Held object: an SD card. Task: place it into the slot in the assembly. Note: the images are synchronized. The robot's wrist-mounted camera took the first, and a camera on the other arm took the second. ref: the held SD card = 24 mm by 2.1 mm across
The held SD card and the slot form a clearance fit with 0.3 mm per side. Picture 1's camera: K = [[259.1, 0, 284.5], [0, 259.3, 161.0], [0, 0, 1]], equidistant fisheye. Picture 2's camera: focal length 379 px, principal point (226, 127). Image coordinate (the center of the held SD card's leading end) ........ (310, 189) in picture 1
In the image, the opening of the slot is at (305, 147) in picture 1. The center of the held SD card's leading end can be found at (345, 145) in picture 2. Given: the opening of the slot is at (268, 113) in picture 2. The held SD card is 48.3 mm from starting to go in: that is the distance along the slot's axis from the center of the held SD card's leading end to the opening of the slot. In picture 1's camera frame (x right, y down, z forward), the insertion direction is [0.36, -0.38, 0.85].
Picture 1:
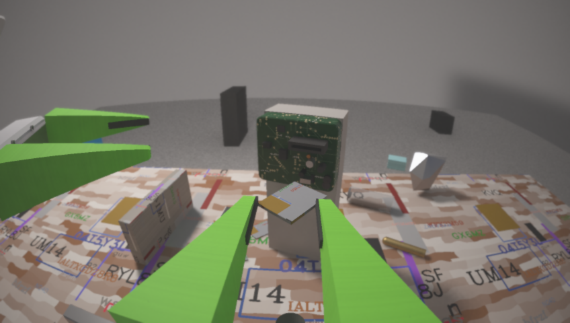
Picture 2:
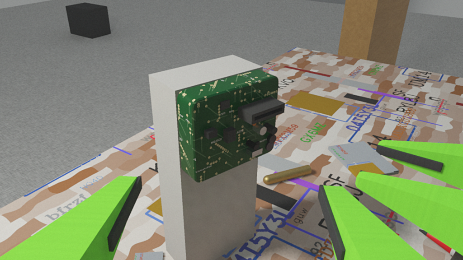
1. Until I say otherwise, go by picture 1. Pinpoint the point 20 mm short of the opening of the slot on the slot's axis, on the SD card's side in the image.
(297, 157)
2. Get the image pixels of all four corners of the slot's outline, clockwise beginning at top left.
(290, 144), (321, 148), (321, 151), (290, 147)
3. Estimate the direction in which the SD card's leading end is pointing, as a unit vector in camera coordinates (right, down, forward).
[0.66, -0.31, 0.68]
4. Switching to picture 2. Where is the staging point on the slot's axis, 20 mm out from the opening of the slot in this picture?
(291, 125)
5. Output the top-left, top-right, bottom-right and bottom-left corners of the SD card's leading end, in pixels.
(328, 146), (363, 140), (362, 143), (327, 149)
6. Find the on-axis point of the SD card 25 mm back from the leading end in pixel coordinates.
(371, 168)
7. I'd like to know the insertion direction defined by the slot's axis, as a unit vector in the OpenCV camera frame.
[-0.61, -0.38, 0.70]
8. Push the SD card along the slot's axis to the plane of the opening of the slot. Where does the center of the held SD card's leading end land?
(287, 115)
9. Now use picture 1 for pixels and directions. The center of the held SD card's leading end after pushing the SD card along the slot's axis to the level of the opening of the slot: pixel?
(327, 159)
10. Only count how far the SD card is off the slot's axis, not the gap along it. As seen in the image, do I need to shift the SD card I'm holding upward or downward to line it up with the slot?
upward
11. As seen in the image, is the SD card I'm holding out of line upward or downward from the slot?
downward
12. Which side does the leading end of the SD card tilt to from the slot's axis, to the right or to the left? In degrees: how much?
Right, 20°
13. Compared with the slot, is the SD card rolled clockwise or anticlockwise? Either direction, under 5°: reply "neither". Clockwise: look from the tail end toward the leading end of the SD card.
neither
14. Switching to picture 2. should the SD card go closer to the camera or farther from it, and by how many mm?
closer to the camera, 18.4 mm
